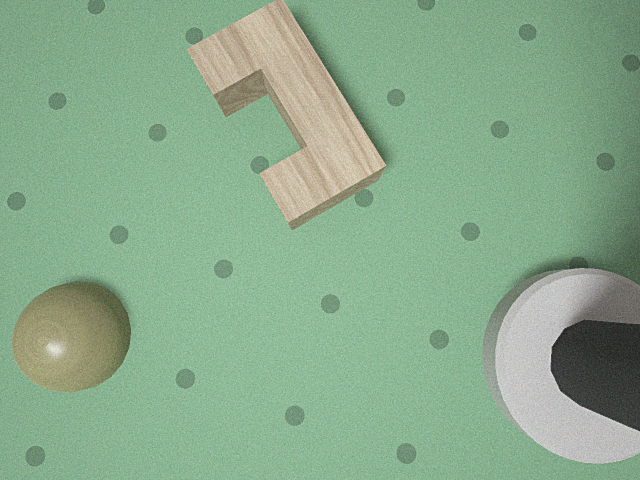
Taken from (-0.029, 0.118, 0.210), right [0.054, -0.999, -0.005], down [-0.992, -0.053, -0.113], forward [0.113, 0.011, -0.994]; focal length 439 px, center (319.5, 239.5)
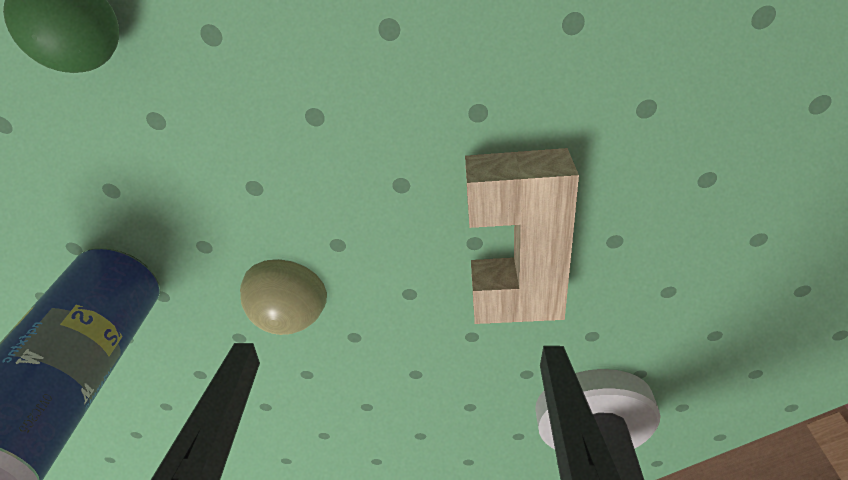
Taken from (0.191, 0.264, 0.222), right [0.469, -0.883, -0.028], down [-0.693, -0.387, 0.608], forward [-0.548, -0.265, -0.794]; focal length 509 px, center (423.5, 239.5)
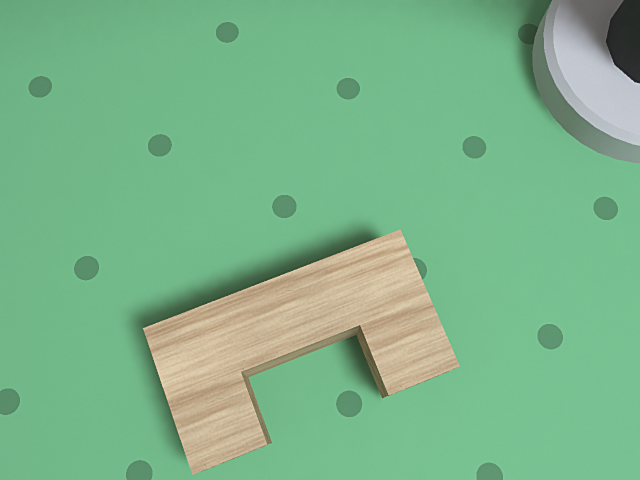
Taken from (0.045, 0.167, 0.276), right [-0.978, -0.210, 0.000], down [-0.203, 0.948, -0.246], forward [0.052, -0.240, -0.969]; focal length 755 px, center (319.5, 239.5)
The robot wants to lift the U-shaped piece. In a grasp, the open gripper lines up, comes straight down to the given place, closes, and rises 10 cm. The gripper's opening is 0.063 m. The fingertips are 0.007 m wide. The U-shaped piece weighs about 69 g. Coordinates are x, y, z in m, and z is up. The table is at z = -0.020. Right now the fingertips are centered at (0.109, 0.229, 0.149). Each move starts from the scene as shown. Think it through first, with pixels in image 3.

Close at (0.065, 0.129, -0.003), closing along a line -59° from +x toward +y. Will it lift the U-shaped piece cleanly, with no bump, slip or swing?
Open fingertips: (262, 239) and (317, 398)
Their height above the table: 0.017 m
Way in: clear.
The fingers overlap it by 0.011 m from their tips.
Width at the pads: 0.027 m
Once gripped, the pads press on it head-on.
Weight: about 69 g
Center of mass: (297, 341), 0.009 m horizontally from the middle of where it's gripped
The pads can hold that.
Answer: Yes

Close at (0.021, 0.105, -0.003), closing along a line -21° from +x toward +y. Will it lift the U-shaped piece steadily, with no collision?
Open fingertips: (344, 233) and (488, 322)
Their height above the table: 0.017 m
Way in: clear.
The fingers overlap it by 0.011 m from their tips.
They meet a corner or a slope.
That's too steep for friction to hold.
Answer: No

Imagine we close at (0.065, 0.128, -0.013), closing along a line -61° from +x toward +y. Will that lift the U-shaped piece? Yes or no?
Open fingertips: (266, 240) and (313, 395)
Their height above the table: 0.007 m
Way in: clear.
The fingers overlap it by 0.021 m from their tips.
Width at the pads: 0.027 m
Once gripped, the pads press on it head-on.
Weight: about 69 g
Center of mass: (297, 341), 0.008 m horizontally from the middle of where it's gripped
The pads can hold that.
Answer: Yes

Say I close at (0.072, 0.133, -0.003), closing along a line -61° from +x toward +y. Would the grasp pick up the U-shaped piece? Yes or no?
Open fingertips: (244, 244) and (291, 406)
Their height above the table: 0.017 m
Way in: clear.
The fingers overlap it by 0.011 m from their tips.
Width at the pads: 0.027 m
Once gripped, the pads press on it head-on.
Weight: about 69 g
Center of mass: (297, 341), 0.013 m horizontally from the middle of where it's gripped
The pads can hold that.
Answer: Yes
